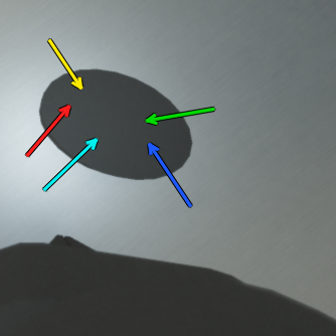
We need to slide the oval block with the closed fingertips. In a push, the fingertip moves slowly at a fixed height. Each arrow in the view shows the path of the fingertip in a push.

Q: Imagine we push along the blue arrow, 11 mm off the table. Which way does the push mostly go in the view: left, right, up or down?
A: up

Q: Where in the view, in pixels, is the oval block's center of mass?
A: (110, 126)

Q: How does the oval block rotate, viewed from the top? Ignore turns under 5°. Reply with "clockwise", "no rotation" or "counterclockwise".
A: counterclockwise
